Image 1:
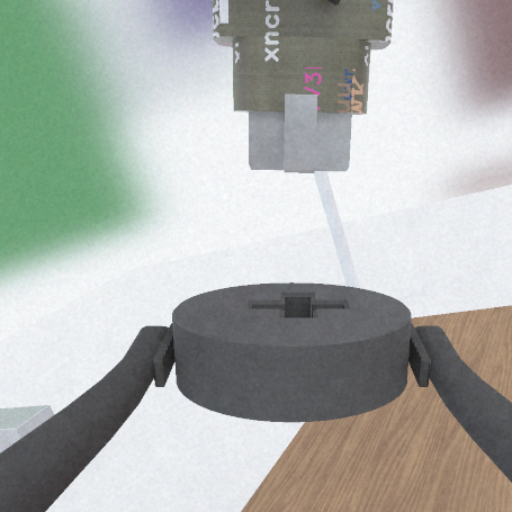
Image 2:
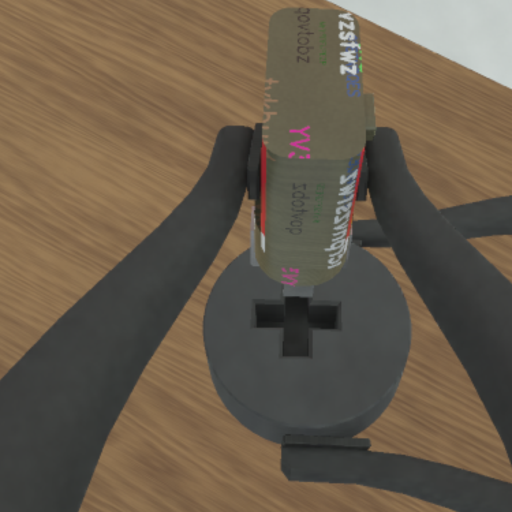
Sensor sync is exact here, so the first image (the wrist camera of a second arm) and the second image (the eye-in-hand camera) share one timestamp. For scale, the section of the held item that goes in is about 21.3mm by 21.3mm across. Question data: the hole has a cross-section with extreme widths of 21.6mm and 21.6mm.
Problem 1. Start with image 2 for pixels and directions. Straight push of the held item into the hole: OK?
Yes. It's lined up and straight, so guide it straight in.

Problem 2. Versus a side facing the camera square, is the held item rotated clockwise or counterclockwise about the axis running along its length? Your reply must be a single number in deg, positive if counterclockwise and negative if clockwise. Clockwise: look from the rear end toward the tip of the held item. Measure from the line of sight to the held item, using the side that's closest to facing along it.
3
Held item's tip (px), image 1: [298, 169]
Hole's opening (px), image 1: [298, 304]
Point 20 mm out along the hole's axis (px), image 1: [298, 216]
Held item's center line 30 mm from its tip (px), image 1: [302, 14]
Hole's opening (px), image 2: [296, 314]
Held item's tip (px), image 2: [298, 256]
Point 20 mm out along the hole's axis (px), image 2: [297, 277]
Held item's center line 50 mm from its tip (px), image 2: [311, 105]
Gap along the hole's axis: 30.1 mm
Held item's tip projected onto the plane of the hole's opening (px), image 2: [296, 314]
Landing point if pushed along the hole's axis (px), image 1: [298, 304]
